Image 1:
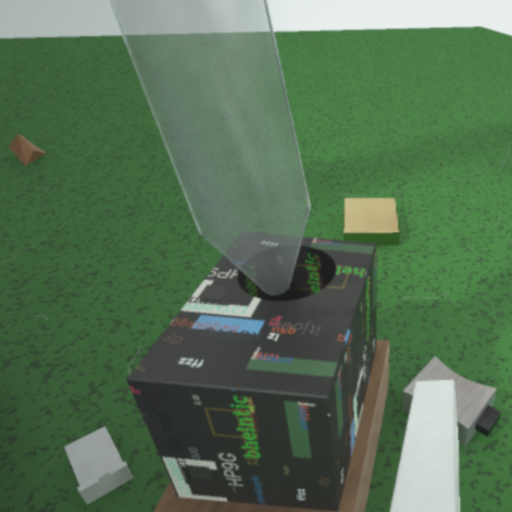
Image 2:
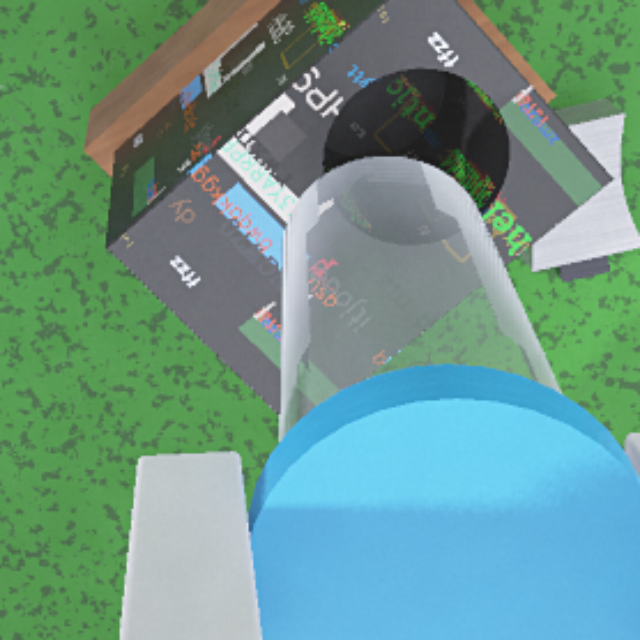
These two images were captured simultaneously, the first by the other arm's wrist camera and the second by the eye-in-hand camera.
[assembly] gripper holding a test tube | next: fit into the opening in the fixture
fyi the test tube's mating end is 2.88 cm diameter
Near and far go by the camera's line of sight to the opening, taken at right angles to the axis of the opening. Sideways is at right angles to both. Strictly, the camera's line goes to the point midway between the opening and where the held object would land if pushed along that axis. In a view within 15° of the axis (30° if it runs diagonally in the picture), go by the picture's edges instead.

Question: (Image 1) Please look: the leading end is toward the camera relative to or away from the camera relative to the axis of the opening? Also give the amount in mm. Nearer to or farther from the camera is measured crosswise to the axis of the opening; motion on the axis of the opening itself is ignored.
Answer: Toward, 8 mm
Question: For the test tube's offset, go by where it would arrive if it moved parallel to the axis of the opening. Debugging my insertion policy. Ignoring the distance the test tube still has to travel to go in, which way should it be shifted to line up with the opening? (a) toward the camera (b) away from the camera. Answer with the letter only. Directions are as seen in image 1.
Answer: b
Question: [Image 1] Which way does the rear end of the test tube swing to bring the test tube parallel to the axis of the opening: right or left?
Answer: Right
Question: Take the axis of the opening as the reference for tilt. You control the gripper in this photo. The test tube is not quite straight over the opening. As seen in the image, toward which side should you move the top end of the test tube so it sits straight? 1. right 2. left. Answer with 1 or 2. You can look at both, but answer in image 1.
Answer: 1
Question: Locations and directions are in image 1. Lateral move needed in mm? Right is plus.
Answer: 4 mm
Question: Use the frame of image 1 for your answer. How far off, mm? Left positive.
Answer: 4 mm
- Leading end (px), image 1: (277, 287)
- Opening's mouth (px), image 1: (288, 271)
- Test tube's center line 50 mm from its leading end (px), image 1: (229, 125)
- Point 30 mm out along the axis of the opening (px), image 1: (276, 184)
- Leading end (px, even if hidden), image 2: (371, 195)
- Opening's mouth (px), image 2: (416, 158)
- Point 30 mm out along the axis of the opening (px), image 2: (460, 228)
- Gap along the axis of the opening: 1 mm
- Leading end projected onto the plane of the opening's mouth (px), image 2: (371, 194)
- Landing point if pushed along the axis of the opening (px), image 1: (277, 288)
